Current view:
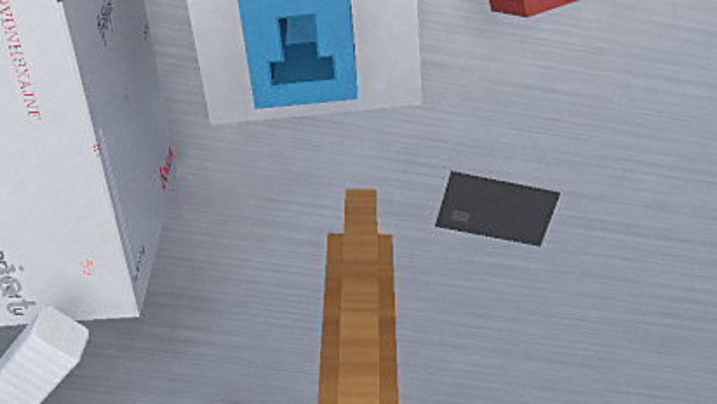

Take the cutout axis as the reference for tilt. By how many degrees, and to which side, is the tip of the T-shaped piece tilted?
2° to the right

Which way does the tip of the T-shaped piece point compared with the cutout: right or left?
Right

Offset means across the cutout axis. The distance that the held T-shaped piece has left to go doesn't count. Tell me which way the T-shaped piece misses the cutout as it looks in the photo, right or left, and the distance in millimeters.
Right, 10.5 millimeters

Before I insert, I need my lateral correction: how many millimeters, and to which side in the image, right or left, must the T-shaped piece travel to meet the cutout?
10.5 mm, left

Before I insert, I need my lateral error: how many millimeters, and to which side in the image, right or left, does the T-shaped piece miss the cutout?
10.5 mm, right

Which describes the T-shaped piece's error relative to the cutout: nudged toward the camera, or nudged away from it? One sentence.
It's nudged away from the camera.

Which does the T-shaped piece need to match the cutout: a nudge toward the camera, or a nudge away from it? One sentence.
It needs a nudge toward the camera.

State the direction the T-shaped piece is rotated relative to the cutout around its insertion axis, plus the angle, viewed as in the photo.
clockwise, 6°

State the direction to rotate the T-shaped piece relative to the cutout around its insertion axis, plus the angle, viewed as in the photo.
counterclockwise, 6°

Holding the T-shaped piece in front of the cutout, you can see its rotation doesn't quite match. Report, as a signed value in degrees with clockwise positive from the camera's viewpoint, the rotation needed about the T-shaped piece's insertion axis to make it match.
-6 degrees
